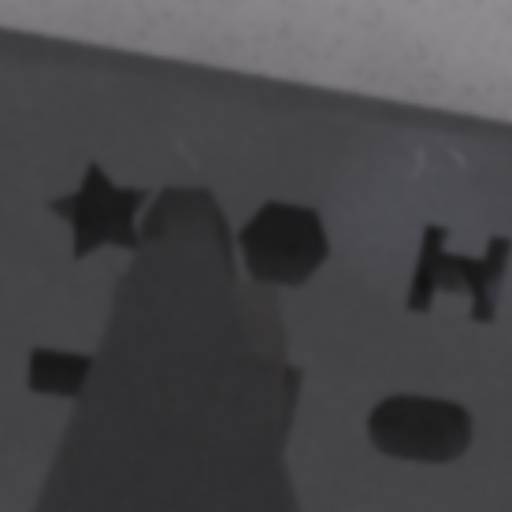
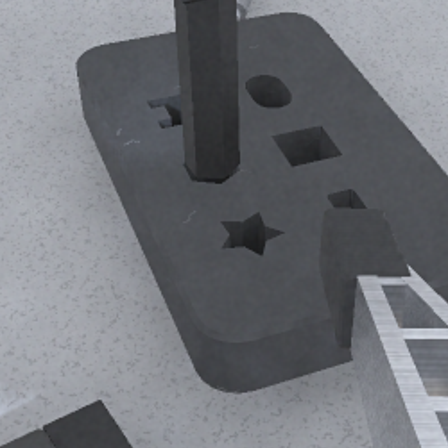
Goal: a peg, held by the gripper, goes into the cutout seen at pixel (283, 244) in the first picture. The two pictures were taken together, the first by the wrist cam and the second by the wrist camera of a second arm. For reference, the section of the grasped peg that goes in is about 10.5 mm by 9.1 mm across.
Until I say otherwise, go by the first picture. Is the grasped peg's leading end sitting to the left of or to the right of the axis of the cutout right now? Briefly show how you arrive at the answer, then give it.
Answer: Leading end at (185, 225), cutout at (283, 244)
Gap along the axis ≈ 11.4 mm
Pushed straight in, it lands at (183, 196)
Its miss has a component of 92.0 px left
Scale that way ≈ 8.15 px/mm
Offset = 92.0 / 8.15 = 11.3 mm
Final answer: Left
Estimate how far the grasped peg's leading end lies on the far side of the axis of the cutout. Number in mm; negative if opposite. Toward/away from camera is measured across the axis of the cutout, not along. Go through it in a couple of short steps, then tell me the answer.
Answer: The first picture: leading end at (185, 225), cutout at (283, 244)
The second picture: leading end at (212, 163), cutout at (211, 167)
Let g be the gap along the axis, d the offset away from the first picture's camera, and s the offset to the right in the first picture
s ≈ -11.3 mm
In the first picture it looks -4.7 mm out along the axis: 0.32 g + 0.94 d + 0.08 s = -4.7
In the second picture it looks 0.7 mm out along the axis: 0.79 g + 0.36 d + 0.49 s = 0.7
Solving: g = 11.5 mm, d = -8.0 mm
Final answer: -8.0
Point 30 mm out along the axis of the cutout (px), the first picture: (303, 332)
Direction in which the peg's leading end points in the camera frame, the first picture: [-0.09, -0.36, 0.93]
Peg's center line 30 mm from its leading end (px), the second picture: (206, 22)
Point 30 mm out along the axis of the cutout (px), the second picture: (205, 40)
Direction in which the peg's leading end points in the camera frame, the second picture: [-0.03, 0.73, 0.69]
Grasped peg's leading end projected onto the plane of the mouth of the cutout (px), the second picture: (214, 209)
